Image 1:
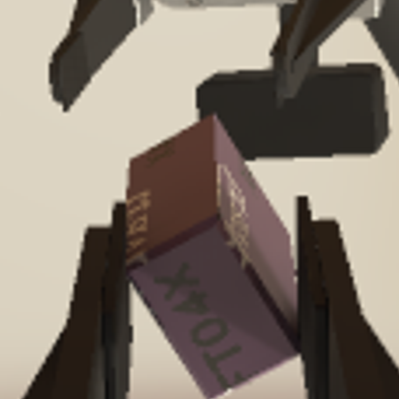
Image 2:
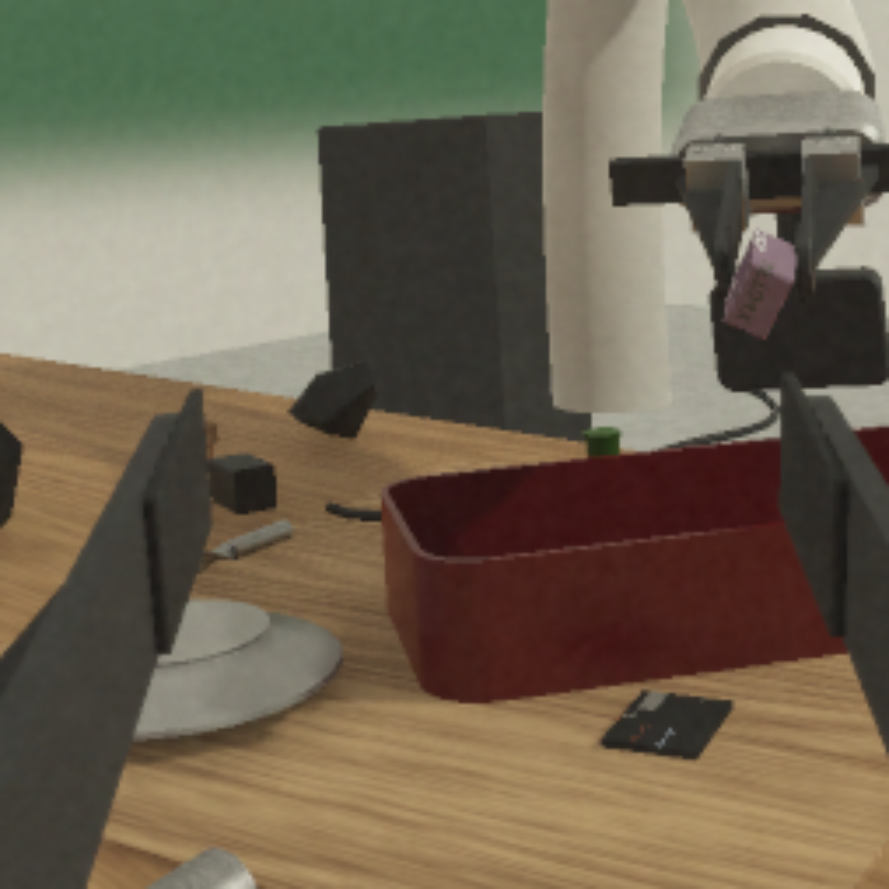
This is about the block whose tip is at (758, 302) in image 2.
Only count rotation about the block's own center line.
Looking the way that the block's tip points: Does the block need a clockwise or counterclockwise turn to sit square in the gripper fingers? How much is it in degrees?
clockwise, 28.7°
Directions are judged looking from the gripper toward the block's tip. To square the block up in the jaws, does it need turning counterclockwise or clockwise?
clockwise
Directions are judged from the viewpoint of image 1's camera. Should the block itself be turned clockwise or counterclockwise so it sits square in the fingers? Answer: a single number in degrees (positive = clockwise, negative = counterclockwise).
28.7
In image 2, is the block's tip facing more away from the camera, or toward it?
toward
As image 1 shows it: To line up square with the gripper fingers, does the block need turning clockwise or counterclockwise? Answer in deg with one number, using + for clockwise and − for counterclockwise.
28.7
